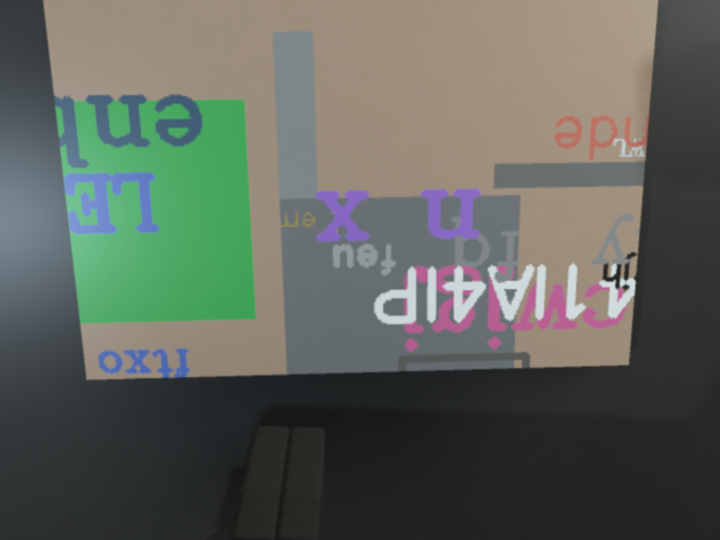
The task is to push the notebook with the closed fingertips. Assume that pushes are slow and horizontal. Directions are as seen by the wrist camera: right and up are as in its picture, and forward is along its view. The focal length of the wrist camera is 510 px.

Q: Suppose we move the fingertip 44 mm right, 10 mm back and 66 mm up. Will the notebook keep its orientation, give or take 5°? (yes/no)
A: no

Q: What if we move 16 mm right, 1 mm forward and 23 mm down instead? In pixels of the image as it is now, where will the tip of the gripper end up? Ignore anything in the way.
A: (352, 539)
